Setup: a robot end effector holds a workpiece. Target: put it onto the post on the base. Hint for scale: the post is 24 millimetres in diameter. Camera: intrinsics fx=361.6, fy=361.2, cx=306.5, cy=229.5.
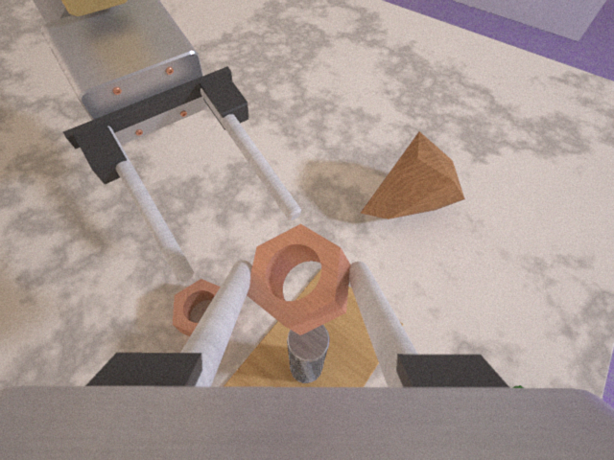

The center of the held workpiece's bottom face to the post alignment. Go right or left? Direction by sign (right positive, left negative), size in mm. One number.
+2
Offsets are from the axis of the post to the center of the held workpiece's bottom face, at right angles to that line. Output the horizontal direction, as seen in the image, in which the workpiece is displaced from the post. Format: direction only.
left
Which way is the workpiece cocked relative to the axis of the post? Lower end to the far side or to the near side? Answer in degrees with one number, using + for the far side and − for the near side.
+6
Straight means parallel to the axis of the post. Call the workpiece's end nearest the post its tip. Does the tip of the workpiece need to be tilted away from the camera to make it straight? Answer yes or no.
no
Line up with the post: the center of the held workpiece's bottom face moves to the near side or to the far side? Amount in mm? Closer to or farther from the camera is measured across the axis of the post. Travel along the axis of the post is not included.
near side, 12 mm
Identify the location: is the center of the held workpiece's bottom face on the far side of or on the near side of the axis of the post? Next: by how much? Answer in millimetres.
far side, 12 mm
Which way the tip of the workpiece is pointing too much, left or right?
It points too much to the right.
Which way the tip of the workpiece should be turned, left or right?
It should be turned to the left.
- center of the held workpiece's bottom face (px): (307, 286)
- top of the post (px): (308, 339)
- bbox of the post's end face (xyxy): [288, 319, 328, 359]
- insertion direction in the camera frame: [-0.02, 0.52, 0.85]
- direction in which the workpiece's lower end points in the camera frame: [0.31, 0.43, 0.85]
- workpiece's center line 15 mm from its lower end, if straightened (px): (308, 272)
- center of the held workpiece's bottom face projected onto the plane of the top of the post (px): (306, 317)
